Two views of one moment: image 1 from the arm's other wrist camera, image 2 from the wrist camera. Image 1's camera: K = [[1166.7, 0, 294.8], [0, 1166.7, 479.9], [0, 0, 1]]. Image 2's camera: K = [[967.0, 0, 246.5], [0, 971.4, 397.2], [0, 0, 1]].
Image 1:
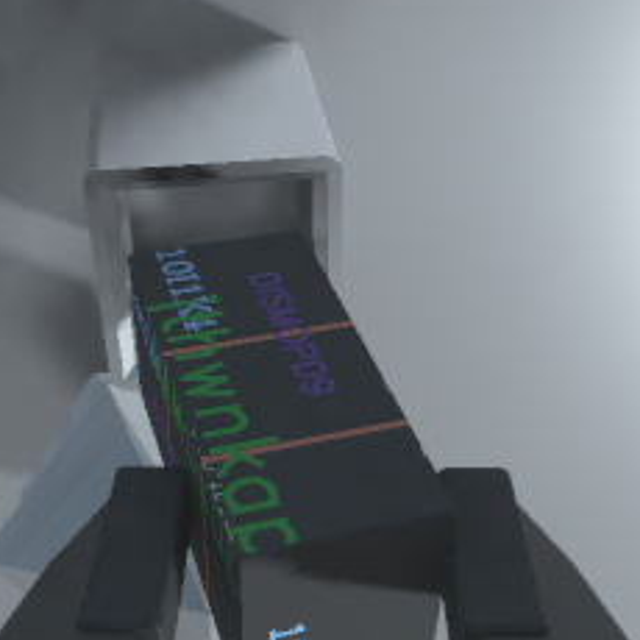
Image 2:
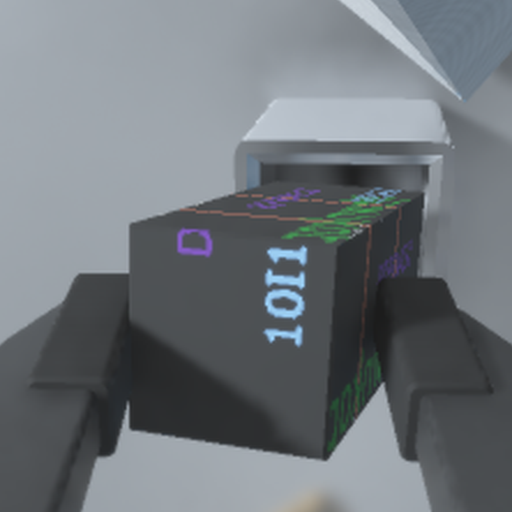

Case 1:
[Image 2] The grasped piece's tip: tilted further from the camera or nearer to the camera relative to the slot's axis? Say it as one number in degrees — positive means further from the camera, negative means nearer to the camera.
6

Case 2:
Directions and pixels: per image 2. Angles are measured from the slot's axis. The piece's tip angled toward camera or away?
away

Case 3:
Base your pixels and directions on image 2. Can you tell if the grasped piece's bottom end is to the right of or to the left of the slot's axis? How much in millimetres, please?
1.0 mm right

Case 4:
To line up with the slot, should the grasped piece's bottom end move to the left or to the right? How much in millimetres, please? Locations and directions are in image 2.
1.0 mm left

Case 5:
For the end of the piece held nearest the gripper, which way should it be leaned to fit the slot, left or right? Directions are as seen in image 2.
right

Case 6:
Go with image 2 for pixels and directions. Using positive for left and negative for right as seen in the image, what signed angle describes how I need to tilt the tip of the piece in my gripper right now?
12°

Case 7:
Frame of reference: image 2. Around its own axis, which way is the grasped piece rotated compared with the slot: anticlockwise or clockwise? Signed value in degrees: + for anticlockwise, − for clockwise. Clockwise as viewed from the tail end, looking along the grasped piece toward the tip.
-1

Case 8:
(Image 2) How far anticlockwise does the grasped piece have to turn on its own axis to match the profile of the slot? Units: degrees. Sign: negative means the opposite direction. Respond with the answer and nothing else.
1

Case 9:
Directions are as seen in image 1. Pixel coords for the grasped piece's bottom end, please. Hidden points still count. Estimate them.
(217, 312)

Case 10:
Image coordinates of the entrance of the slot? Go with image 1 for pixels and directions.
(220, 280)

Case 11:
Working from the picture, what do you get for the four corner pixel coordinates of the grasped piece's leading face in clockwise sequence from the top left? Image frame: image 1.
(130, 255), (296, 230), (293, 362), (142, 388)

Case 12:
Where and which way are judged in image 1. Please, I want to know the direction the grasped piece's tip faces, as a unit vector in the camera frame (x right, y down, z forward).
[-0.29, -0.67, 0.68]

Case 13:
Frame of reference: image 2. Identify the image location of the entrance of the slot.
(340, 249)

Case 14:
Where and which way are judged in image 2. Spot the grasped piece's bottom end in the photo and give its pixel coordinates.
(344, 261)

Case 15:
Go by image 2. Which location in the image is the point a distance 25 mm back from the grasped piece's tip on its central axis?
(305, 288)

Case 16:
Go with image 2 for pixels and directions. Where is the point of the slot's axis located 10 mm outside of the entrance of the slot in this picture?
(338, 265)

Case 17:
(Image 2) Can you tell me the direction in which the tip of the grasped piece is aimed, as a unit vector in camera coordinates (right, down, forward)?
[0.32, -0.28, 0.90]

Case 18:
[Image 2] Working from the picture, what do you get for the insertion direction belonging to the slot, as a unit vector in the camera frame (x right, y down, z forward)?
[0.13, -0.41, 0.90]

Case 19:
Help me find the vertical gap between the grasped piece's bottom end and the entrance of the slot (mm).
9.0

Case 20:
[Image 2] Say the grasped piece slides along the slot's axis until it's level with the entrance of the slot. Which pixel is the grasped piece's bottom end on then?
(346, 247)

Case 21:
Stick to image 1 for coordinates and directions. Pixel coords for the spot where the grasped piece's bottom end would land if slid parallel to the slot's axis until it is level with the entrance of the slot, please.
(214, 283)
